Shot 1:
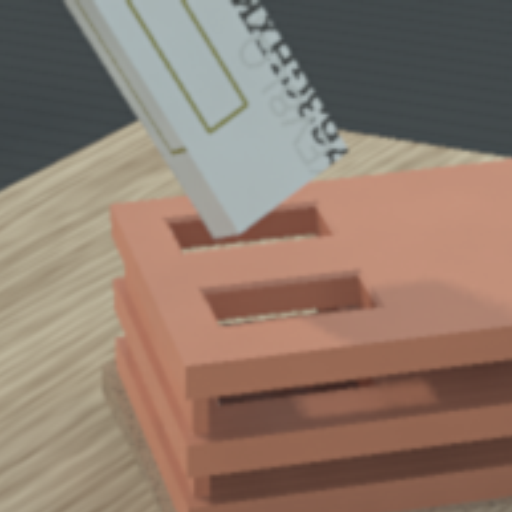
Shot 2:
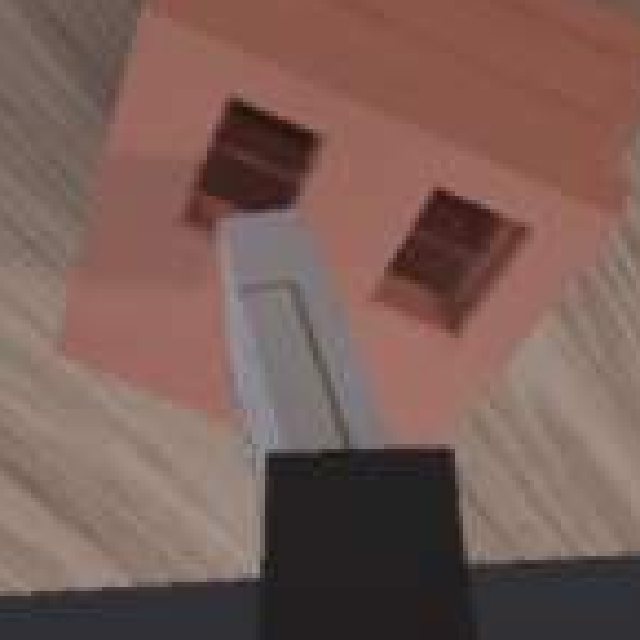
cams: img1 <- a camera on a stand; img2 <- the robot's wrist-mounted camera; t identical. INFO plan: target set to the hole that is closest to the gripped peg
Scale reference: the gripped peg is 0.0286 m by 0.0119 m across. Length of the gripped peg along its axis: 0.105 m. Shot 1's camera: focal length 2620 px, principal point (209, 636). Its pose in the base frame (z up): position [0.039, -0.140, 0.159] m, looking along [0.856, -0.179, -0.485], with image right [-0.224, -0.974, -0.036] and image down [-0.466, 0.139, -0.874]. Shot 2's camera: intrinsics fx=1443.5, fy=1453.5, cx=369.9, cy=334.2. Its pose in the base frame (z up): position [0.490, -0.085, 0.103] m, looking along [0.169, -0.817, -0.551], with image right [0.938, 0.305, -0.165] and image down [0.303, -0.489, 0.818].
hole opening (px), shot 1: (290, 297)
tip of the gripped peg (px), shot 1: (281, 194)
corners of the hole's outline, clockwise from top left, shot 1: (203, 289), (358, 271), (379, 305), (220, 324)
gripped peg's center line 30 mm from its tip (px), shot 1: (199, 61)
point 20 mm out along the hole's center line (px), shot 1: (291, 203)
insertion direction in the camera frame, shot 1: [0.01, 0.82, 0.57]
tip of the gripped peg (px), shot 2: (266, 300)
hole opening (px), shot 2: (246, 183)
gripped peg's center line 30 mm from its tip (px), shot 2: (305, 426)
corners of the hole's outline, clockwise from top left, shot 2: (224, 97), (321, 140), (266, 259), (180, 222)
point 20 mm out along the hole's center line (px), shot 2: (203, 286)
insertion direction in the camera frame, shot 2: [0.26, -0.78, 0.57]
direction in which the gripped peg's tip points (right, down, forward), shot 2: [-0.22, -0.55, 0.81]
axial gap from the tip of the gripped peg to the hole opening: 17.6 mm
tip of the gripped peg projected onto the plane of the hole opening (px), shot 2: (302, 209)
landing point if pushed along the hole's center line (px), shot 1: (281, 276)

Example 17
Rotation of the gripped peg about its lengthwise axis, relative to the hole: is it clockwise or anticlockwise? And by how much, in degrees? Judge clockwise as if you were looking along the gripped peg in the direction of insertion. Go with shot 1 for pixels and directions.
anticlockwise, 19.9°

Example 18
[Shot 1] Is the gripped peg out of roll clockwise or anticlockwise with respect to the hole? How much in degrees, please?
anticlockwise, 19.9°

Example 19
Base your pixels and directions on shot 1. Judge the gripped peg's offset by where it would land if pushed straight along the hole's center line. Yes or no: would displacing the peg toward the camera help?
Yes

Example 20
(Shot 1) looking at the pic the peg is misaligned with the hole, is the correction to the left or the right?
to the right

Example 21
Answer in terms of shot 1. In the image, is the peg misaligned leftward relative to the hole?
Yes

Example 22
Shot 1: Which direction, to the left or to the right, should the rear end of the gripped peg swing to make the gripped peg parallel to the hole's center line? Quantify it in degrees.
right, 31.7°

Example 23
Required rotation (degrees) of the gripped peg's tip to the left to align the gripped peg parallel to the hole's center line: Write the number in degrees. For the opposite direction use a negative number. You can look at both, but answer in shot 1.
31.7

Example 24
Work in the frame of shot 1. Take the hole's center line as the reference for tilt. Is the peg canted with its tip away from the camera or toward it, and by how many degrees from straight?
Tip toward the camera, 13.7°

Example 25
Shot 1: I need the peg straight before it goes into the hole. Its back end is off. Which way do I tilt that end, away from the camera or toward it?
Toward the camera.

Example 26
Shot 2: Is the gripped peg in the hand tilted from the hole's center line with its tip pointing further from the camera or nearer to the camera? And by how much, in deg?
further, 28.7°

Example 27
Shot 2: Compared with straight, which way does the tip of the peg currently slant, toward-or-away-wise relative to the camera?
Away from the camera
